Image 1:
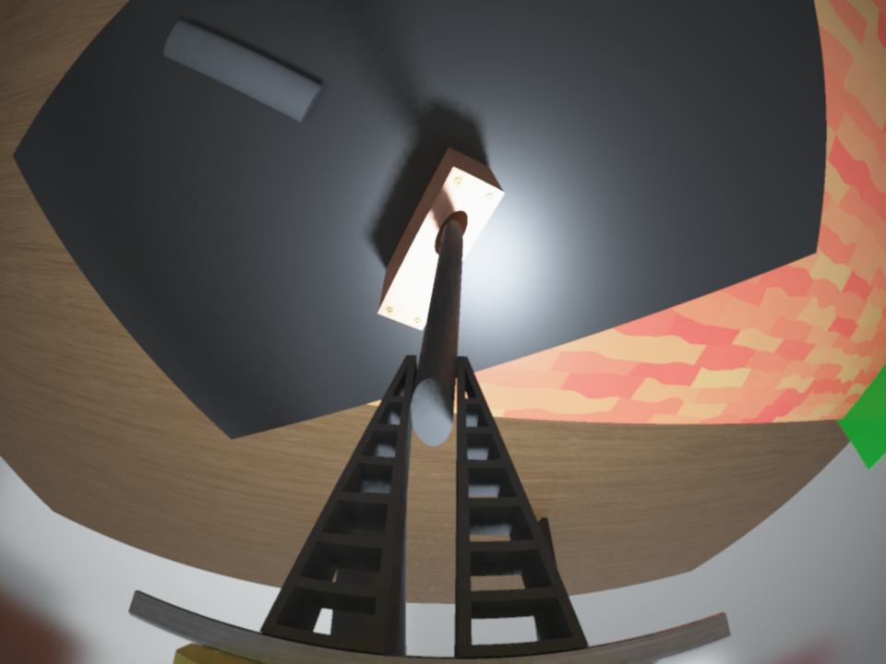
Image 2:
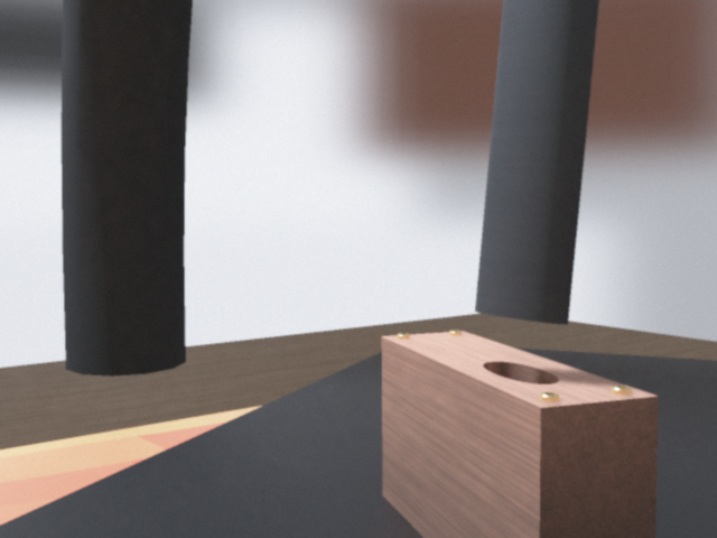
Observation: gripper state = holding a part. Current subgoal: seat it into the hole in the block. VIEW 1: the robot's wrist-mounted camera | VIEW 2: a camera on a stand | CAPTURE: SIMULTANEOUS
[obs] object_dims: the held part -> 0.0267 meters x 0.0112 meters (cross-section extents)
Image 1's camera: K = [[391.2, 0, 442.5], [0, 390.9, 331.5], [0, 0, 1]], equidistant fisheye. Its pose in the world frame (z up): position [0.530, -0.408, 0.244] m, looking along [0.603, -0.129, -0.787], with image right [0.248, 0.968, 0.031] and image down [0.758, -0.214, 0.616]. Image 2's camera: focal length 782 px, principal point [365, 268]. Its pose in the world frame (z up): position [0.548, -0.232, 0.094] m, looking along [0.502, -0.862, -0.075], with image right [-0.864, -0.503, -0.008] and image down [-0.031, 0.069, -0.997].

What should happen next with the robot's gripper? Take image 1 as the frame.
Tilt the part's rear end 5.3° right and 2.8° away from the camera, pivoting on its tip. Twist it 26.4° clockwise, as seen from its rear end. Then slide it straight in.
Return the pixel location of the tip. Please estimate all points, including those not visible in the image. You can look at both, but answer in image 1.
[452, 244]
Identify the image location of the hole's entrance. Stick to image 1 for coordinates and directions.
[450, 233]
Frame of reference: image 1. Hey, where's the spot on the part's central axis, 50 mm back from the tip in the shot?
[446, 295]
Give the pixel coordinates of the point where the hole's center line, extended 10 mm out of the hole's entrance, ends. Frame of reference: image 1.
[451, 241]
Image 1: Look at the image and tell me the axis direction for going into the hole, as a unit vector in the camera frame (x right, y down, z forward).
[-0.03, -0.62, 0.79]
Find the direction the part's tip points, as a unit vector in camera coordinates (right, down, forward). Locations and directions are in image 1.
[0.07, -0.58, 0.81]
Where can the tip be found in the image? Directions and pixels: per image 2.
[519, 317]
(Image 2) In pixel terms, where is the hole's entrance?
[519, 372]
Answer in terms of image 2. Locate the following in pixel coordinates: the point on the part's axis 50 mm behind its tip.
[538, 117]
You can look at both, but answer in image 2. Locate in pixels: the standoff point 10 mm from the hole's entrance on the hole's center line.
[519, 332]
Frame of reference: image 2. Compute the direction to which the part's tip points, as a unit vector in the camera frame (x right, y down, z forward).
[-0.09, 1.00, 0.03]
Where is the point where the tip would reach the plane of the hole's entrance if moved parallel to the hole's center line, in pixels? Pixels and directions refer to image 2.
[519, 372]
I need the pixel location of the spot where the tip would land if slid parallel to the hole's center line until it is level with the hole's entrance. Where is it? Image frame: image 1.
[451, 233]
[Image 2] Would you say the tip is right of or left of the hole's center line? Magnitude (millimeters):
0.0 mm
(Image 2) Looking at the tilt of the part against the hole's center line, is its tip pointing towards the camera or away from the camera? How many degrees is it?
towards, 3.5°
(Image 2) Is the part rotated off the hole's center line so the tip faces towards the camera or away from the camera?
towards
